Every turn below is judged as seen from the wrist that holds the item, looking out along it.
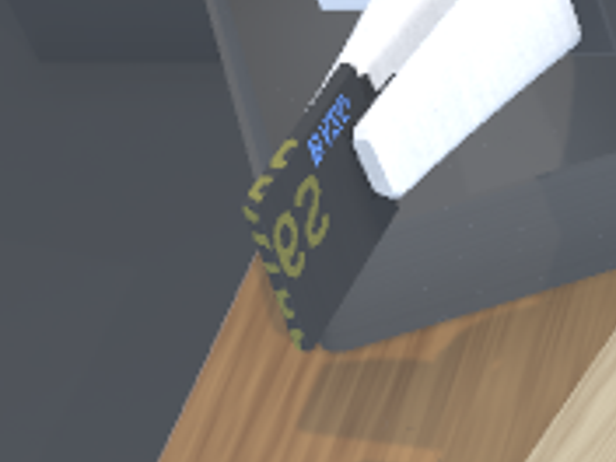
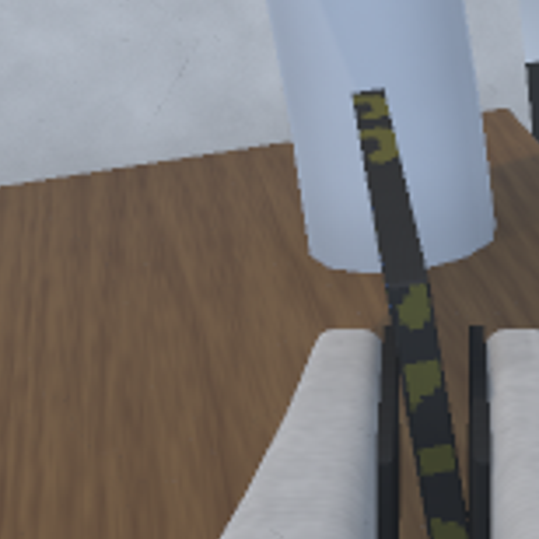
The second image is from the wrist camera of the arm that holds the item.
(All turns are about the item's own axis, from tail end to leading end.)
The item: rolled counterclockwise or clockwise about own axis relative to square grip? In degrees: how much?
8° counterclockwise
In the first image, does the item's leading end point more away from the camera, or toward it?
Toward
